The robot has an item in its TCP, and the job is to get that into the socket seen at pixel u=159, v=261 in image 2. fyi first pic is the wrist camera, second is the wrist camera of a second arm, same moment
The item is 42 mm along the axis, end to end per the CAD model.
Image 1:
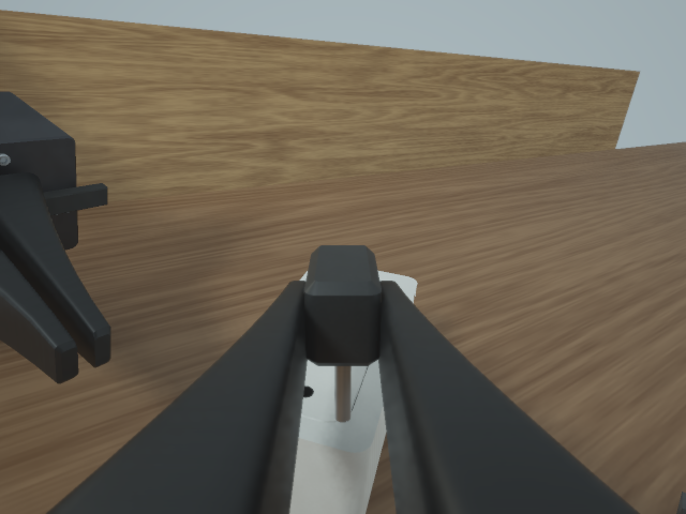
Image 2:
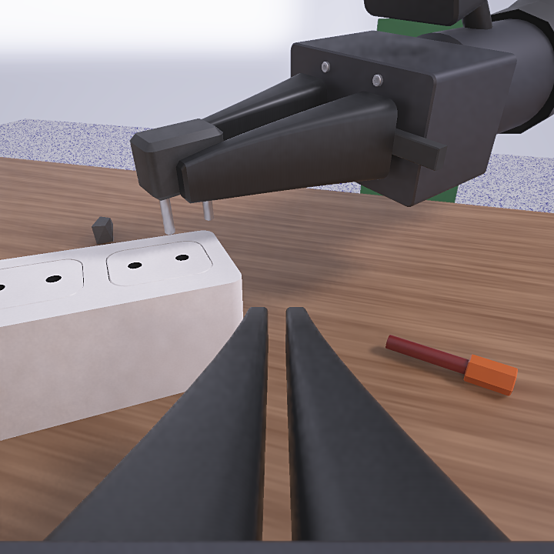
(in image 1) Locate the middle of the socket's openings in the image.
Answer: (314, 373)
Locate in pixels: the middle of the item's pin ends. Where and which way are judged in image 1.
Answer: (342, 397)
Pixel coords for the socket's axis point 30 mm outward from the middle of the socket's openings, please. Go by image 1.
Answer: (321, 295)
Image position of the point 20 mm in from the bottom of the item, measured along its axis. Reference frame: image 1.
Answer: (342, 335)
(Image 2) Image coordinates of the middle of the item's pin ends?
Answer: (190, 225)
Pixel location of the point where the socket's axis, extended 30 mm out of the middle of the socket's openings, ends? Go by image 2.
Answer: (149, 190)
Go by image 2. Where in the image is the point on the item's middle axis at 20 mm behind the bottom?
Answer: (183, 183)
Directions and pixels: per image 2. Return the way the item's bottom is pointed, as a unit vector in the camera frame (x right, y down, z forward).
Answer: [0.01, 0.80, 0.60]
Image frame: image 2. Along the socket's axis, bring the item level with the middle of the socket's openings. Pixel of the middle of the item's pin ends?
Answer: (191, 242)
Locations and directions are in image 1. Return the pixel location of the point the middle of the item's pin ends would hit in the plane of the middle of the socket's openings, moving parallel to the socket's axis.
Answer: (340, 418)
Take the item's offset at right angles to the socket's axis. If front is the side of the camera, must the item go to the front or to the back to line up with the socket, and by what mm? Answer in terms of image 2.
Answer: To the front, 15.8 mm.
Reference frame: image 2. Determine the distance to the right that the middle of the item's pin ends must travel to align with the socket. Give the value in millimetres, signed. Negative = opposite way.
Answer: -14.4
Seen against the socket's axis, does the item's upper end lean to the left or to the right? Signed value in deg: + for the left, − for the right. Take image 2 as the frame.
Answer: 3
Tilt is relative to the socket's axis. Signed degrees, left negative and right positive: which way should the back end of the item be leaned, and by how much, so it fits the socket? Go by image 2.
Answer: +3°
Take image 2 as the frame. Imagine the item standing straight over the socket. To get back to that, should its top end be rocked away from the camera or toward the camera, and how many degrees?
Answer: Away from the camera, 7 degrees.
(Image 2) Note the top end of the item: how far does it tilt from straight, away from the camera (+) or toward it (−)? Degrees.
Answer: -7°
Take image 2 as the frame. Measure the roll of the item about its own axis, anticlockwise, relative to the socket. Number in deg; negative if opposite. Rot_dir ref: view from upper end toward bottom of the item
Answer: 15
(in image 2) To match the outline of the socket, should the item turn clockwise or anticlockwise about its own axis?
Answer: clockwise
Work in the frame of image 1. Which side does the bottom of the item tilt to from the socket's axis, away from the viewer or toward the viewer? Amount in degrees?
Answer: 5° toward
